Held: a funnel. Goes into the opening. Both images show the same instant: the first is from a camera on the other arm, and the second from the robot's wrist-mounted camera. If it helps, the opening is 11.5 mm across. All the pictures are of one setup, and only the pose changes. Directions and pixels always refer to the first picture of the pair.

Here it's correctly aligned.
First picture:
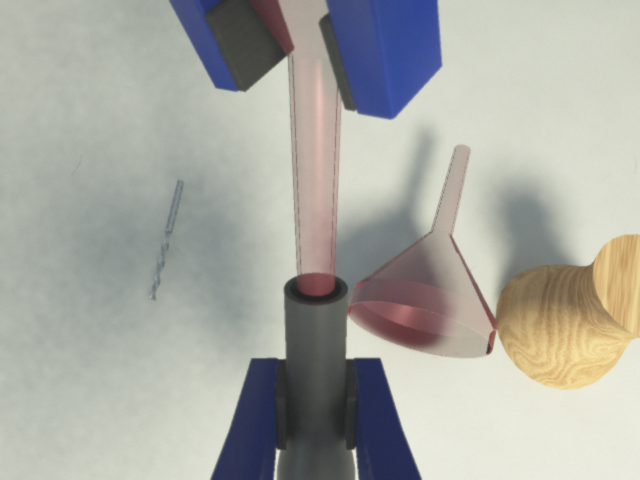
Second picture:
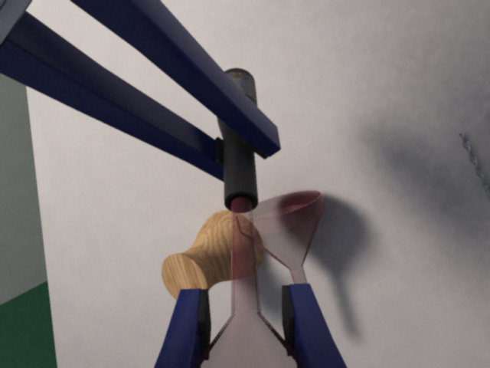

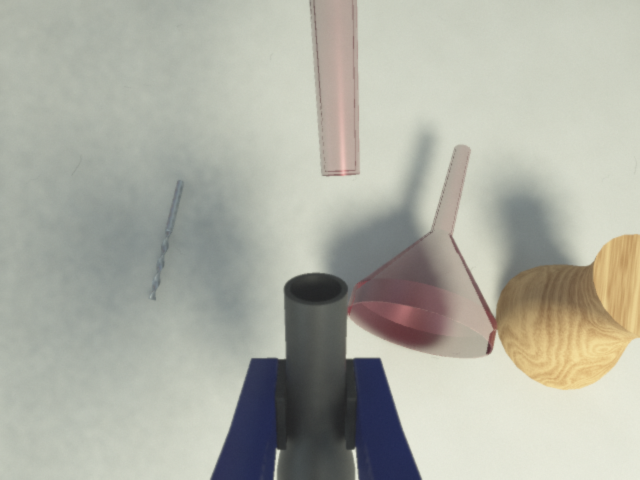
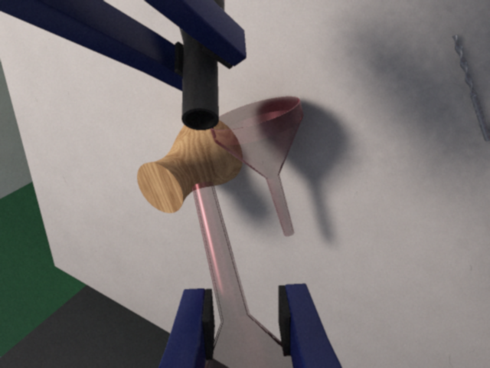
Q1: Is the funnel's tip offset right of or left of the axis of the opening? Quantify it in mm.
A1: 5.2 mm right
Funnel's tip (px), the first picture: (340, 174)
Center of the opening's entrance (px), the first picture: (315, 288)
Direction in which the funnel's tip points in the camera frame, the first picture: [0.05, 0.98, 0.17]

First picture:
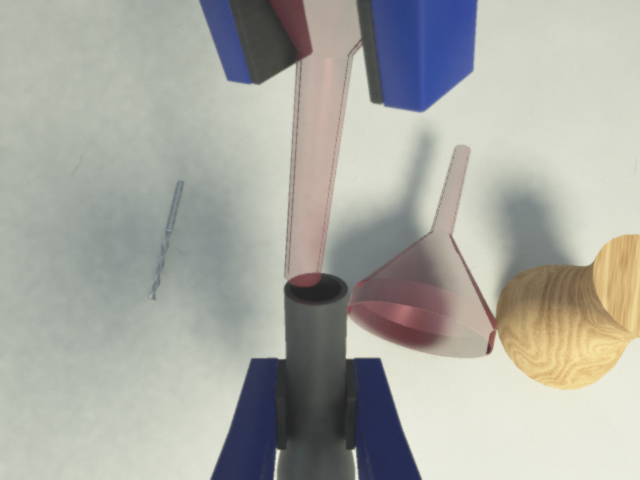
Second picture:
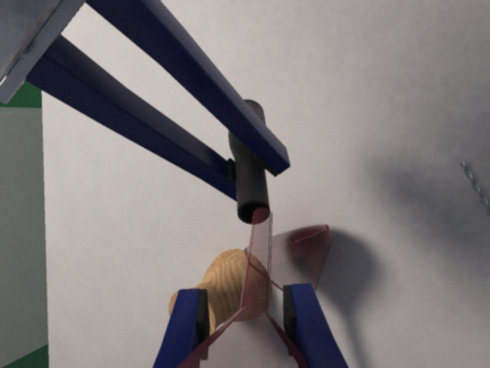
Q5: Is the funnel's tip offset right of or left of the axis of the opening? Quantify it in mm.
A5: 3.0 mm left
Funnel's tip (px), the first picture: (302, 276)
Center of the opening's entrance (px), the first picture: (315, 288)
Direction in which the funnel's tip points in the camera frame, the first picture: [-0.10, 0.86, 0.50]
